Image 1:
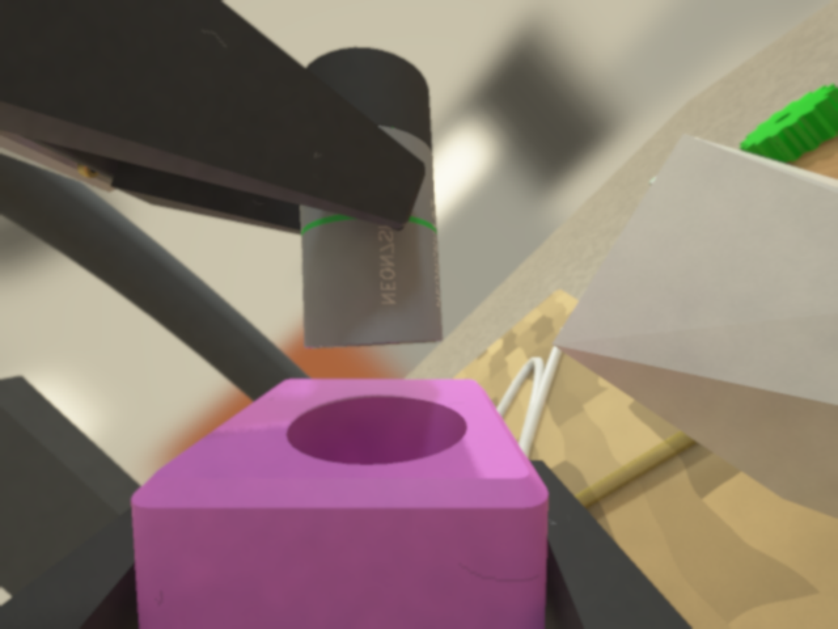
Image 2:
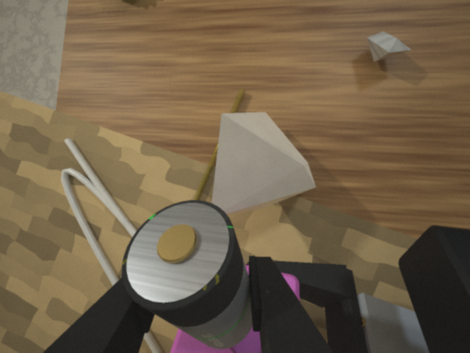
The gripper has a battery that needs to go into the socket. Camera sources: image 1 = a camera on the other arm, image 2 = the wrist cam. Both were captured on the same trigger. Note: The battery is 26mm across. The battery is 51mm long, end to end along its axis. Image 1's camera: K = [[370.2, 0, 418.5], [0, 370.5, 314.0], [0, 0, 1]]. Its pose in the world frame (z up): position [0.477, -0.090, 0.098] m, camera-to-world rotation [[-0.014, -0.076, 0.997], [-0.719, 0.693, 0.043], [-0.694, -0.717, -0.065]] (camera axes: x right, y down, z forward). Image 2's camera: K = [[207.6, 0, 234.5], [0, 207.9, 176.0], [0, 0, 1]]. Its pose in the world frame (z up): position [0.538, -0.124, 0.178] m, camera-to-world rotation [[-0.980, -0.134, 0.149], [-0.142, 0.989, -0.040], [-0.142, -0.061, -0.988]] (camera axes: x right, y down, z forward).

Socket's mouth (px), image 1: (379, 422)
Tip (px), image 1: (375, 345)
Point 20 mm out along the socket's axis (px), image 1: (378, 297)
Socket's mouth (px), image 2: (253, 315)
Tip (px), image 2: (223, 306)
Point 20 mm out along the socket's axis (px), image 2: (257, 300)
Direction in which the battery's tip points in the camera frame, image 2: [0.16, 0.71, 0.68]
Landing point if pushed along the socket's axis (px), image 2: (224, 313)
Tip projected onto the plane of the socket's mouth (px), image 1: (375, 399)

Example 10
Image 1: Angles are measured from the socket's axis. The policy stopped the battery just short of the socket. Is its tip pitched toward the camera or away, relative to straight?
Its tip is pitched toward the camera.

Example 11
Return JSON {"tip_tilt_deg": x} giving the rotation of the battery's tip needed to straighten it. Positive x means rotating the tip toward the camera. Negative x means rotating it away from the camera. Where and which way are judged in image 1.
{"tip_tilt_deg": -9.1}

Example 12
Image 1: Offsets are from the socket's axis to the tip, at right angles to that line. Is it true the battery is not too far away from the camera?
No

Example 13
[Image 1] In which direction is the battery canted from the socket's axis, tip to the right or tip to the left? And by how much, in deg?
1.8 degrees right

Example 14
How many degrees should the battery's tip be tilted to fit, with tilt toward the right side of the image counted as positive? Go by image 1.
-1.8°
